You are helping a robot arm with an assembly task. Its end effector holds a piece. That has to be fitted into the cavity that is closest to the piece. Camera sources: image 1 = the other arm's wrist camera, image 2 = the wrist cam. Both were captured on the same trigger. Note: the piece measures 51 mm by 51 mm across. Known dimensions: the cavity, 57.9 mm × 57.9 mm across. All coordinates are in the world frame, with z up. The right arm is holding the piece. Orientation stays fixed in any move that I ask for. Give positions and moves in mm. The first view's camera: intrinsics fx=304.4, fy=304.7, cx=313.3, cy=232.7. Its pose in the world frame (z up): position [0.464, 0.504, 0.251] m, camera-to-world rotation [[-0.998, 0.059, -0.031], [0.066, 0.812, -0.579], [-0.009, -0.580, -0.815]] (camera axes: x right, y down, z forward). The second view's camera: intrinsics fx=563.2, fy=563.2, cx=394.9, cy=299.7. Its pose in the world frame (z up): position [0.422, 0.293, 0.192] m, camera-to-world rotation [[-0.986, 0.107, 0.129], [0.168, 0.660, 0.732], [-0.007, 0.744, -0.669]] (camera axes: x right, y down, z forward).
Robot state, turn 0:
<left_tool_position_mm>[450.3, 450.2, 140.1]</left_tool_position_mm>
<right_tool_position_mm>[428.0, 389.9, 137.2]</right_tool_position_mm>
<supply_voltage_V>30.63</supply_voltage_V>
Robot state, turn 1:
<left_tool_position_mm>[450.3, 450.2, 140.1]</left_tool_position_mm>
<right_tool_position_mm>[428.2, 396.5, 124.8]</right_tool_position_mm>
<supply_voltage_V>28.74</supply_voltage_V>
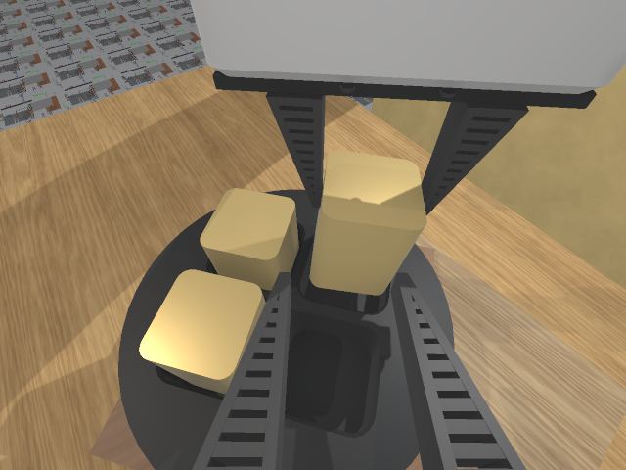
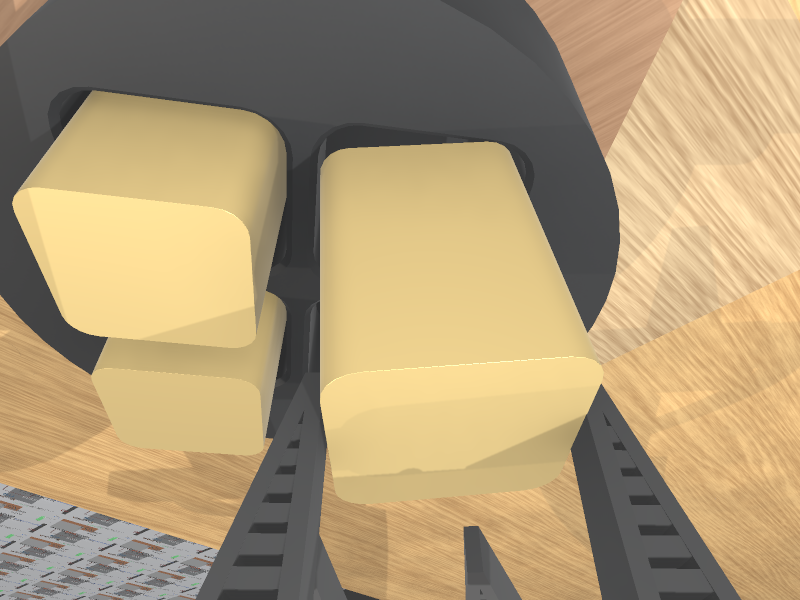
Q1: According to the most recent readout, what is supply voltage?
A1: 28.74 V
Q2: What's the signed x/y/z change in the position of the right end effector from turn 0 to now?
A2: [0.2, 6.6, -12.4]
